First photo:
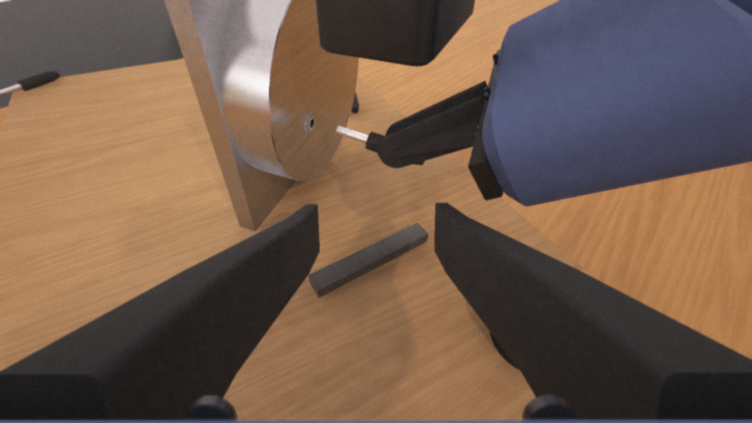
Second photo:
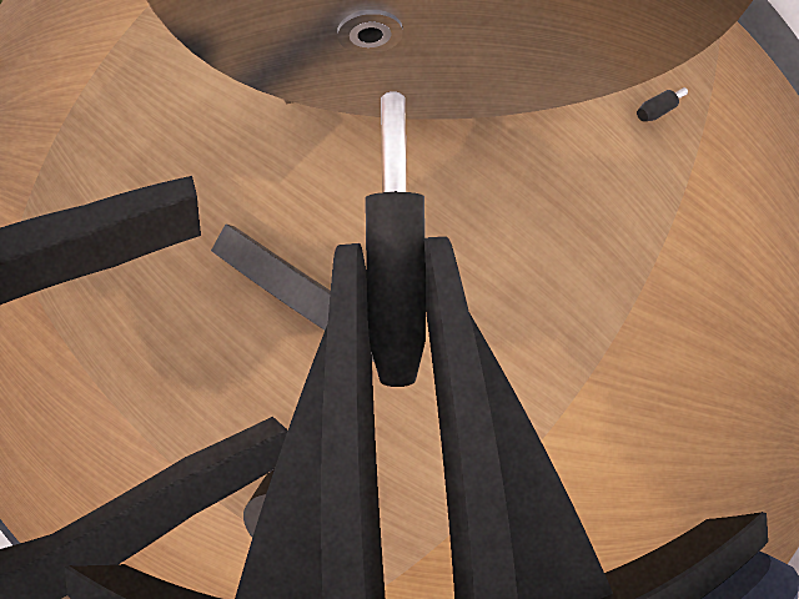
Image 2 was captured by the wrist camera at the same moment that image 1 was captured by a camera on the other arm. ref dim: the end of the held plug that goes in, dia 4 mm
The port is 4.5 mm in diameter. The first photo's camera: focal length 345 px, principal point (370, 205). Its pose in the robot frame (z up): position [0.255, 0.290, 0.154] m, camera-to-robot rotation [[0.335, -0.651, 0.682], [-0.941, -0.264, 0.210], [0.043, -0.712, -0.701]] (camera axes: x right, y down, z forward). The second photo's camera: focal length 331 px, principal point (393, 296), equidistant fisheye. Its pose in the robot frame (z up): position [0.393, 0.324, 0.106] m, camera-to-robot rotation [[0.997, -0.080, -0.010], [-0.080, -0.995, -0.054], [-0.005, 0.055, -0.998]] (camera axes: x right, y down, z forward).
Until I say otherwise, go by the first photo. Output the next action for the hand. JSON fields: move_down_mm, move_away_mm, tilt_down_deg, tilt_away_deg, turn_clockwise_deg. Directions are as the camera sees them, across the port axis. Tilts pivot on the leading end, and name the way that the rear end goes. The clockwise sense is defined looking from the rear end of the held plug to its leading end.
{"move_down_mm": 0.0, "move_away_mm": -3.6, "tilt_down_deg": -5, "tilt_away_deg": 1, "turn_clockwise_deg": 0}
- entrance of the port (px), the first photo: (311, 123)
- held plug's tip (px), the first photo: (337, 129)
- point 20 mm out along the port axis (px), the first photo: (348, 131)
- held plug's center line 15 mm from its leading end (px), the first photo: (363, 138)
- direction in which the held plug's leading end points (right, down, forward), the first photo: [-0.91, -0.35, 0.20]
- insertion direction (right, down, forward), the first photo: [-0.94, -0.26, 0.21]
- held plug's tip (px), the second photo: (392, 95)
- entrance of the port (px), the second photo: (370, 35)
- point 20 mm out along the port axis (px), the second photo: (377, 128)
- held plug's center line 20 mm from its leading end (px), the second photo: (395, 209)
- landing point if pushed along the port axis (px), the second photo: (387, 40)
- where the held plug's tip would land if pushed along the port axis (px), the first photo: (314, 123)
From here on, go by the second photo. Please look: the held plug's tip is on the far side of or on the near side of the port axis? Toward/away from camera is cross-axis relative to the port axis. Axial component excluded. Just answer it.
far side
